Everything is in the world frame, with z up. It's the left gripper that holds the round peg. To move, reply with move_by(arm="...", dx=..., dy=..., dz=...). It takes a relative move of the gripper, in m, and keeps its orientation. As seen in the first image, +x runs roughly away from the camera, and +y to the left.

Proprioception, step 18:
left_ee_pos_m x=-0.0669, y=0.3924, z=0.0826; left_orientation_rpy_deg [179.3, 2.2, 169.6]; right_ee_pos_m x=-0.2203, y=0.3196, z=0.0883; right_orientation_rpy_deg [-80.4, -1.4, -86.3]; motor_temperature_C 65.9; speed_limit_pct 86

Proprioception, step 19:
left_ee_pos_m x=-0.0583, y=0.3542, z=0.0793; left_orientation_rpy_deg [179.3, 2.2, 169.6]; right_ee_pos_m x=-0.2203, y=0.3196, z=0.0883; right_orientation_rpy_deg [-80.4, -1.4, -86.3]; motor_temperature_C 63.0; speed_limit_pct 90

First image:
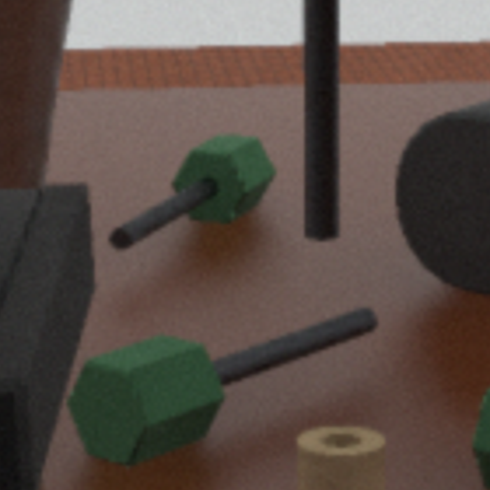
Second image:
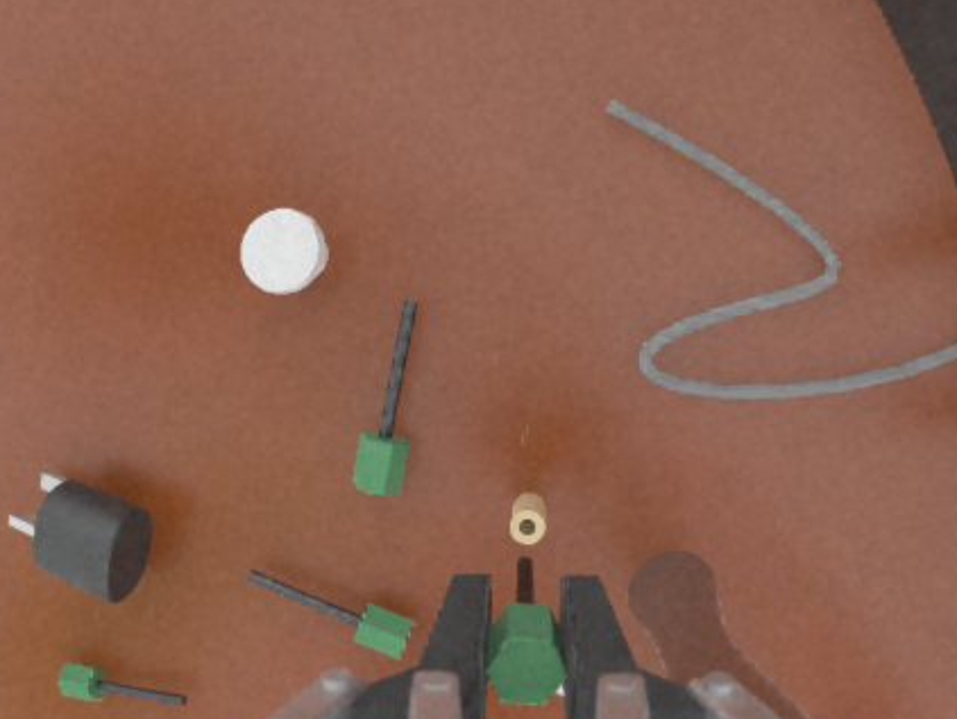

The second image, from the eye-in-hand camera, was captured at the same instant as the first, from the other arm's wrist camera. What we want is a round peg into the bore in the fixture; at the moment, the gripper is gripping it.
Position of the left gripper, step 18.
x=-0.0669, y=0.3924, z=0.0826
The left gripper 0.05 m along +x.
move_by(arm="left", dx=0.0500, dy=0.0000, dz=0.0000)
